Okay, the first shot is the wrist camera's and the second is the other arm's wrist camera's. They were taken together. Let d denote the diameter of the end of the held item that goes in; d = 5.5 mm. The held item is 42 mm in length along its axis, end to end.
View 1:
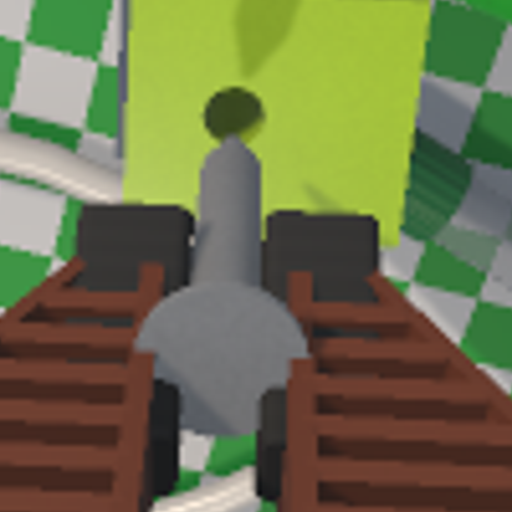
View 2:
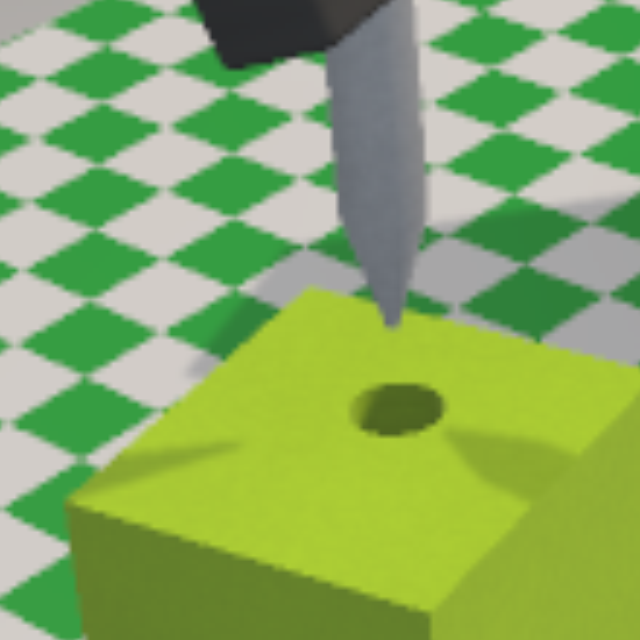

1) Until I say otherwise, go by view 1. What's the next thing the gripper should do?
It's lined up and straight, so slide it straight in.
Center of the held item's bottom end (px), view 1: (233, 138)
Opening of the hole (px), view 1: (234, 117)
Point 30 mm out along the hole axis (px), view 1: (227, 252)
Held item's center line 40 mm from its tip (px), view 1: (222, 351)
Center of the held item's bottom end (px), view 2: (392, 326)
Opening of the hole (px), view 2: (396, 409)
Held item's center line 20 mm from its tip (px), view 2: (369, 37)
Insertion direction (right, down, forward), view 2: [0.12, 0.87, 0.48]
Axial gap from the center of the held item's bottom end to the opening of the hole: 6.2 mm
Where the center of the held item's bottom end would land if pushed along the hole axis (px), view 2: (399, 409)
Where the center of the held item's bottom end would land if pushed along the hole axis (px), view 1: (234, 114)
